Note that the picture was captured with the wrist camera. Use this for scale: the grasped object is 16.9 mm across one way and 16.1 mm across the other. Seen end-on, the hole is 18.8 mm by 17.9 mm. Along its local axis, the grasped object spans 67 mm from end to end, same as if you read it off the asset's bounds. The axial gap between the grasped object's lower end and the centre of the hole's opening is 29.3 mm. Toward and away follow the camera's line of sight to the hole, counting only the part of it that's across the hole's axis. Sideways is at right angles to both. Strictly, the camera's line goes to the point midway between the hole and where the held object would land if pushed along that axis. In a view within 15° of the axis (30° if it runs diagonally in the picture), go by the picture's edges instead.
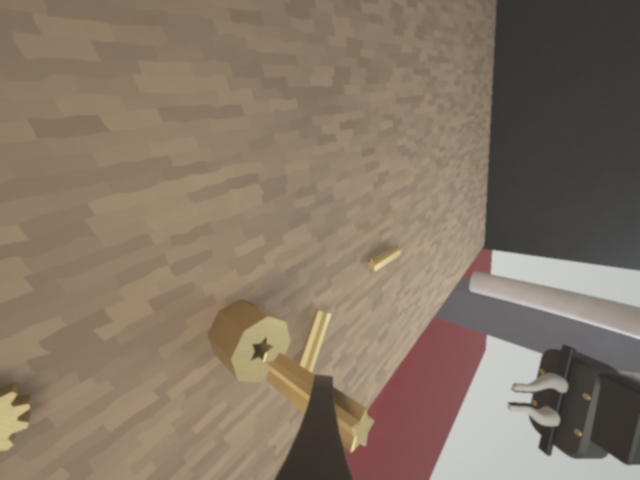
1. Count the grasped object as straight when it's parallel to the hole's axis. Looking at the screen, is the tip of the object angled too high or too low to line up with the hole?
Too low
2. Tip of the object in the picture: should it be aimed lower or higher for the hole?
higher
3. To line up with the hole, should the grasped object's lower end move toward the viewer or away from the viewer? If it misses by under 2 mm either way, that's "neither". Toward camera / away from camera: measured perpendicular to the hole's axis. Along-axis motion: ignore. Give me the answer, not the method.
away
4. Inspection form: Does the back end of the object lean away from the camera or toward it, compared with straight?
The back end leans 5° toward the camera.
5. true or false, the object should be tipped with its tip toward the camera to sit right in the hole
true
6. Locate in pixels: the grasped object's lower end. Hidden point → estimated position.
[275, 366]
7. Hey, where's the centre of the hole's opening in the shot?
[261, 349]
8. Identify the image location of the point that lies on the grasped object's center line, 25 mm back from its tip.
[300, 385]
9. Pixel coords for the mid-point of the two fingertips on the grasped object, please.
[322, 398]
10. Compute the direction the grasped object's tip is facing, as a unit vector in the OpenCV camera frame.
[-0.68, -0.04, 0.73]
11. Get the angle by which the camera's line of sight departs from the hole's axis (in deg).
44°
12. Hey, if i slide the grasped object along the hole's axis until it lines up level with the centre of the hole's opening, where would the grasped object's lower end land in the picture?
[251, 345]
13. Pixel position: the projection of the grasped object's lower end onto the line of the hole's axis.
[286, 370]
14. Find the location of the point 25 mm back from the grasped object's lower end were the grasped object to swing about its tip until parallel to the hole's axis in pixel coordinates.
[301, 389]
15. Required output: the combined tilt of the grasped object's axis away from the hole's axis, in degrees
6°
